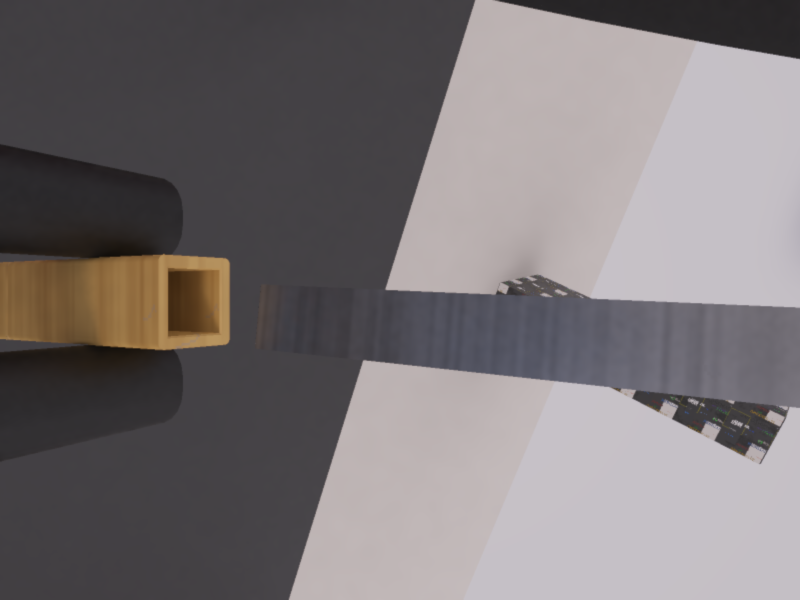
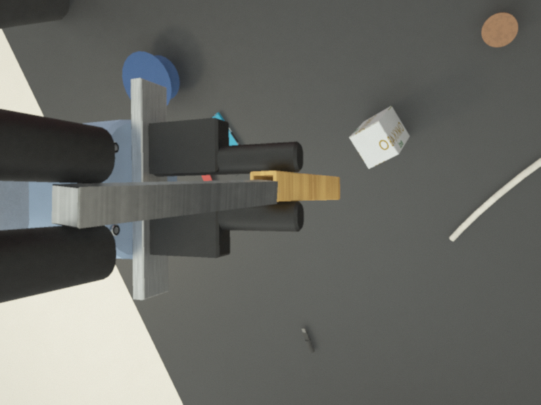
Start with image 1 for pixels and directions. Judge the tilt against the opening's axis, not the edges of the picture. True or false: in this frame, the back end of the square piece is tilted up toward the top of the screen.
False

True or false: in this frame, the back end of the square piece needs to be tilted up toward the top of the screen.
True

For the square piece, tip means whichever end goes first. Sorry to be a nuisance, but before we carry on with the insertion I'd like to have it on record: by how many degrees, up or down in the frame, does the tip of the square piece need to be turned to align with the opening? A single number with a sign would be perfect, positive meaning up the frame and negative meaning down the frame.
-2°

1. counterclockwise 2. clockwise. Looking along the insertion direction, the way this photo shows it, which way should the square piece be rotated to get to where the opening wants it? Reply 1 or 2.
1

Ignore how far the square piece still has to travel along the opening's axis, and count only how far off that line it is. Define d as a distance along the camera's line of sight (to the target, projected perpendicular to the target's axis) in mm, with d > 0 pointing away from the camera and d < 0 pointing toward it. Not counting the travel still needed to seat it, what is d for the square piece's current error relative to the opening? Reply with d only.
6.3

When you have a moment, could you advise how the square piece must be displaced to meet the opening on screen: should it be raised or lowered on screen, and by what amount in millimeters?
Raised, 1.9 mm

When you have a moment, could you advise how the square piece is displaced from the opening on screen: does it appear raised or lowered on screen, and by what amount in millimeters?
Lowered, 1.9 mm

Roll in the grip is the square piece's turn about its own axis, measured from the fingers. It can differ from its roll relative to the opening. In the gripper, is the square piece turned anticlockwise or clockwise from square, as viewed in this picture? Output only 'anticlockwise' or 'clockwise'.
clockwise

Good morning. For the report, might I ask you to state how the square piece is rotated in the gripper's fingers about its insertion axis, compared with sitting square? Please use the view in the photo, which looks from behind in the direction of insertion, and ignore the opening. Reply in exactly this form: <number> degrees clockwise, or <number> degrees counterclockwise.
6 degrees clockwise
